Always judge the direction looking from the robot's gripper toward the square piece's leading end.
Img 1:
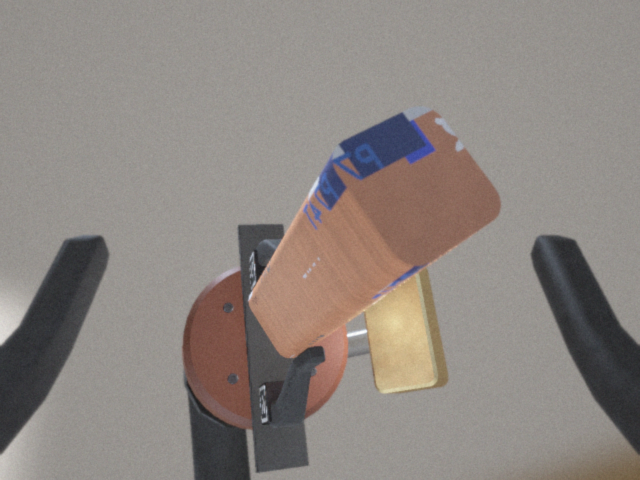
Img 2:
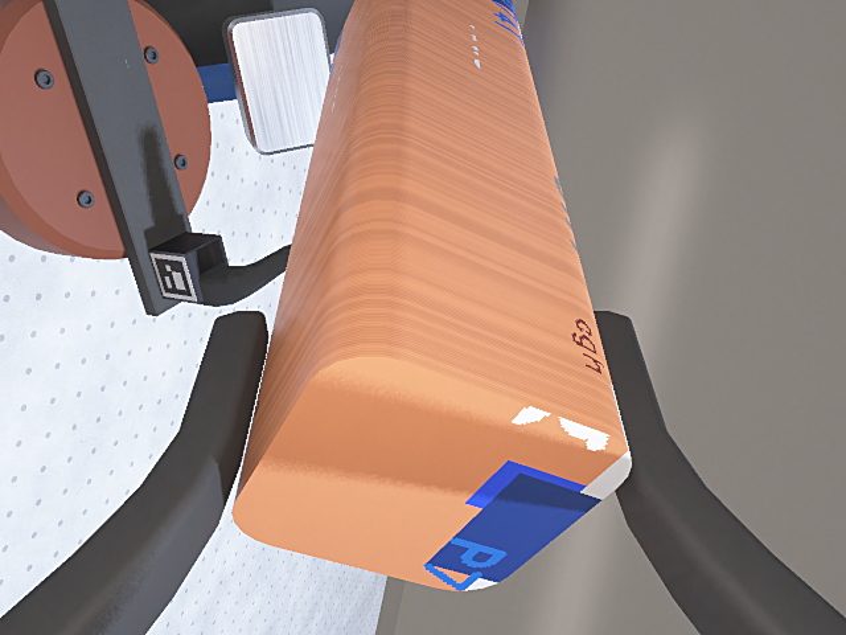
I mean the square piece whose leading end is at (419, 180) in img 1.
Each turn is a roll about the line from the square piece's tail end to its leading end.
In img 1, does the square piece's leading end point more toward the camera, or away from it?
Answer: toward

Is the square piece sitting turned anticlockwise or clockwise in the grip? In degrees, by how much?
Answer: clockwise, 28°

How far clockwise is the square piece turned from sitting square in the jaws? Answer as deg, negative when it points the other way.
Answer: +28
